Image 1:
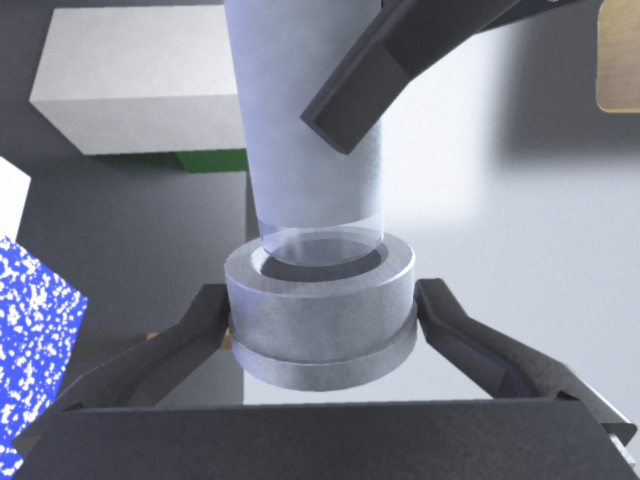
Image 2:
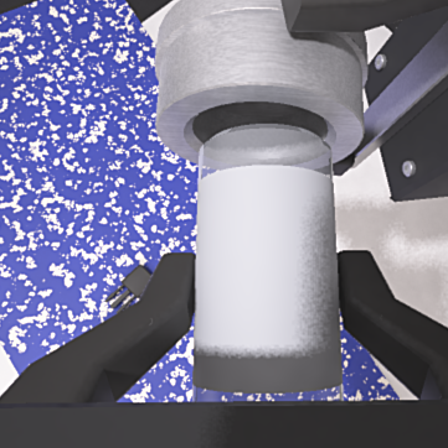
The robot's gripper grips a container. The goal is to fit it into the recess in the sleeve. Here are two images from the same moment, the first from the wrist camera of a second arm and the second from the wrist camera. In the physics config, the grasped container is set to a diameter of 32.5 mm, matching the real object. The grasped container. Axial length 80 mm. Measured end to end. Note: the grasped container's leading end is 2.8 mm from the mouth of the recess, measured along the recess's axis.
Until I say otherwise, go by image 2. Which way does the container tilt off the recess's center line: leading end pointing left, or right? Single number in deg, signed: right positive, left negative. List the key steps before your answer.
Leading end at (265,148)
50 mm back along its center line: (267,359)
If it were straight, that would be at (260,359)
The difference has a component of 6.8 px right
At about 4.53 px/mm, that's 6.8 / 4.53 = 1.5 mm
Its tail end leans asin(1.5 / 50) = 2° that way, so its leading end points left
So: -2
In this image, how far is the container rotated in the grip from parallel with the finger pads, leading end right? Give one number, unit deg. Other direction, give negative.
0
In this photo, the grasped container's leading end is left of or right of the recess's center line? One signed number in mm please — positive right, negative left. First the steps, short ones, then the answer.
Leading end at (265,148), recess at (260,140)
Gap along the axis ≈ 2.8 mm
Pushed straight in, it lands at (265,138)
Its miss has a component of 5.6 px right
Scale that way ≈ 3.99 px/mm
Offset = 5.6 / 3.99 = 1.4 mm
So: 1.4
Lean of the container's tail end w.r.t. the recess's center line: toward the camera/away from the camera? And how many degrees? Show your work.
If it were straight, the container would be seen about 66° from end-on
It's seen about 68° from end-on
Its tail end leans 68 - 66 = 2° away from the camera, so its leading end points toward the camera
So: away, 2°
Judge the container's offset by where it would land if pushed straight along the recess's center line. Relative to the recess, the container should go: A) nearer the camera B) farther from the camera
B
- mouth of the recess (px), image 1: (319,252)
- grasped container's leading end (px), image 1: (323,243)
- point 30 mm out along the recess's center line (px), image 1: (311,138)
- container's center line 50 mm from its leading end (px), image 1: (305,29)
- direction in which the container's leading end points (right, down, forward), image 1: [0.08, 0.92, 0.39]
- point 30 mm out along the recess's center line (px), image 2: (256,257)
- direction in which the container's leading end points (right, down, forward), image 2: [-0.01, -0.97, 0.23]
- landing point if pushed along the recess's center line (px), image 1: (323,253)
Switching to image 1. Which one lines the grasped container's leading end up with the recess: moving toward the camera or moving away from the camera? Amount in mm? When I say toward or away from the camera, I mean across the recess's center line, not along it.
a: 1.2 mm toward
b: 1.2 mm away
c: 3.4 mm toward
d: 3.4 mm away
b
